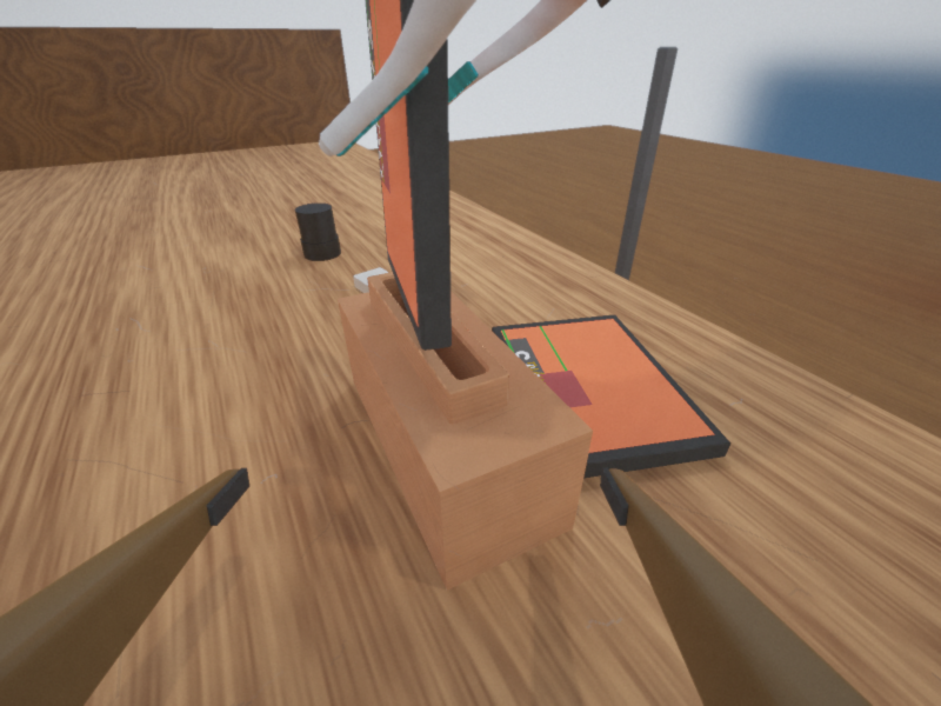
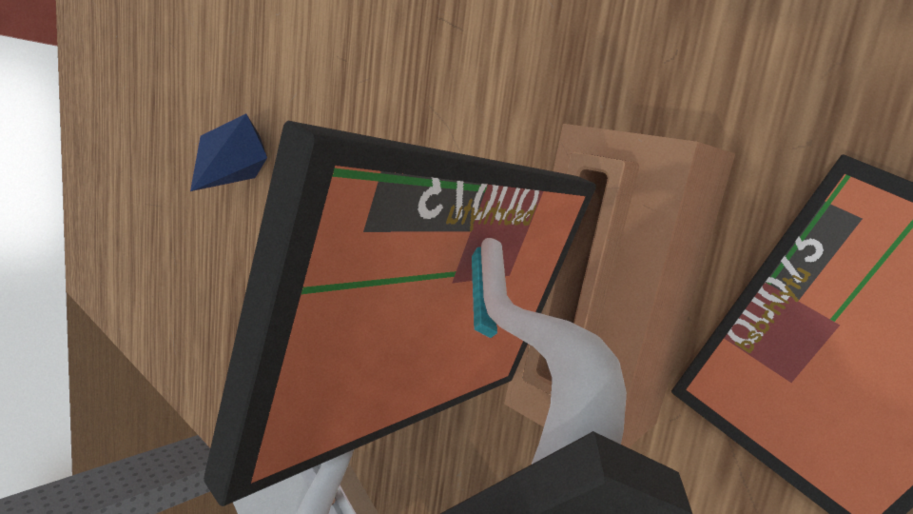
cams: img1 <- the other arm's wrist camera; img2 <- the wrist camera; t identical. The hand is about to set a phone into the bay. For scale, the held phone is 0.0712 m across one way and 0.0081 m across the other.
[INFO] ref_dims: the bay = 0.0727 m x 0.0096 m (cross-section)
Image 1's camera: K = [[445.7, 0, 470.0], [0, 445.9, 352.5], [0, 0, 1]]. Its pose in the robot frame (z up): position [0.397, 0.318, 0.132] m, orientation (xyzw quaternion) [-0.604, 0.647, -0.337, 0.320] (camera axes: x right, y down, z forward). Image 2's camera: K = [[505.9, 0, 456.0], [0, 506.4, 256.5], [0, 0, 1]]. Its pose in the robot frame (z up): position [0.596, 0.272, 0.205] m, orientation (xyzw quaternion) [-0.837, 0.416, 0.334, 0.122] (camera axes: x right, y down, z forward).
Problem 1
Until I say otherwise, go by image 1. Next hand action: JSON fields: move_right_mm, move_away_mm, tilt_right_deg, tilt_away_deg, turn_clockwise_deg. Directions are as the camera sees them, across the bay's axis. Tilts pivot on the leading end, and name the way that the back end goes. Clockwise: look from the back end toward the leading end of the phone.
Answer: {"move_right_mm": 3.4, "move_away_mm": 2.5, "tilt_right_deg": -1, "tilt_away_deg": -3, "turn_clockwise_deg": -10}
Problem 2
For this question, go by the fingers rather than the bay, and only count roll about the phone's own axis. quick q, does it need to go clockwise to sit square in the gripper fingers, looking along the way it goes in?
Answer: yes
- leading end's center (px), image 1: x=413, y=295
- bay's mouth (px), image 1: x=425, y=316
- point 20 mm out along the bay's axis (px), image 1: x=421, y=261
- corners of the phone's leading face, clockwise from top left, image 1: x=388, y=260, x=407, y=258, x=450, y=347, x=423, y=350
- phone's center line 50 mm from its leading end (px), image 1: x=403, y=120
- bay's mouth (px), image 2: x=568, y=280
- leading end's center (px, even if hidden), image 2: x=541, y=284
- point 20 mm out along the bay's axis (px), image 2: x=535, y=288
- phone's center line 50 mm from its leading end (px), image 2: x=441, y=301
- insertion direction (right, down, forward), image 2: [0.66, -0.07, 0.75]
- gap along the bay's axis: 10 mm
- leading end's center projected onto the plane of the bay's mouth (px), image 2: x=557, y=280
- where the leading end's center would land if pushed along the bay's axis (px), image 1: x=416, y=321
